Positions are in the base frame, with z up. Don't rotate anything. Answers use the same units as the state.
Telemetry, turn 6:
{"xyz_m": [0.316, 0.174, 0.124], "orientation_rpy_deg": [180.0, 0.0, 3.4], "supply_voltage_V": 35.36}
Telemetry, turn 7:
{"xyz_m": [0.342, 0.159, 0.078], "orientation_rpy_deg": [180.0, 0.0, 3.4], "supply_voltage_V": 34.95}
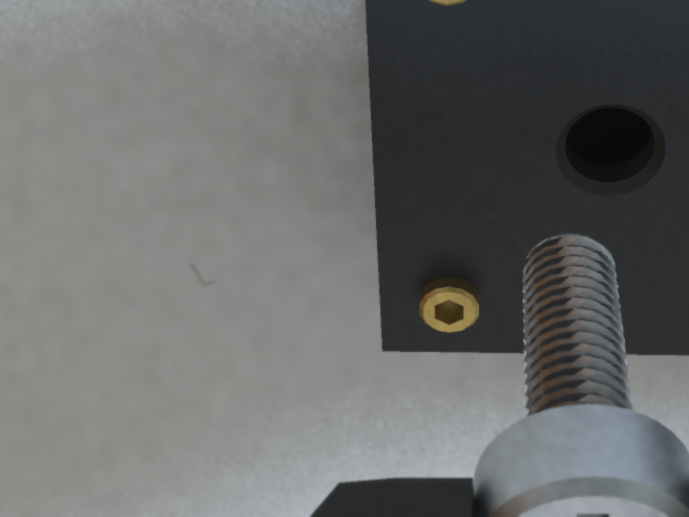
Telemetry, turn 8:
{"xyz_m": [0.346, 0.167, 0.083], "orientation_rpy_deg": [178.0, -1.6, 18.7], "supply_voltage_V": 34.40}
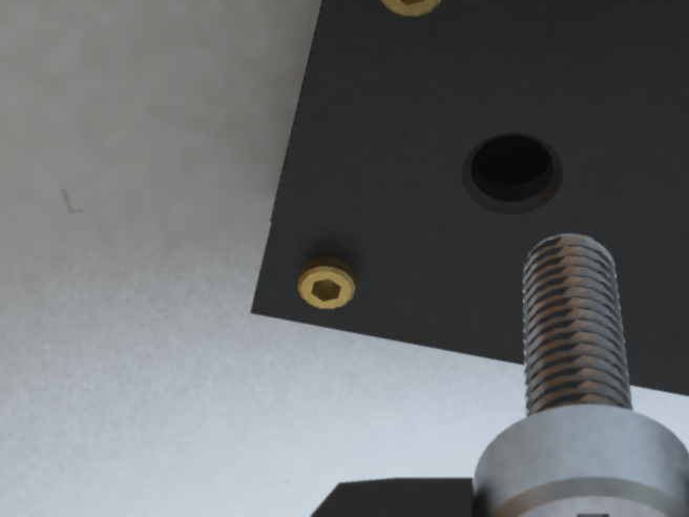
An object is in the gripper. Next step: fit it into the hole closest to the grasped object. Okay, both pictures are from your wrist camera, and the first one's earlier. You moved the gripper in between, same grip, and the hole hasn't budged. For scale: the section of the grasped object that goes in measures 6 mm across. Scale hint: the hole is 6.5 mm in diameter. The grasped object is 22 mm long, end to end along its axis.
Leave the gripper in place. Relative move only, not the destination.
[0.000, 0.000, 0.000]

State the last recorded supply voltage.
34.40 V
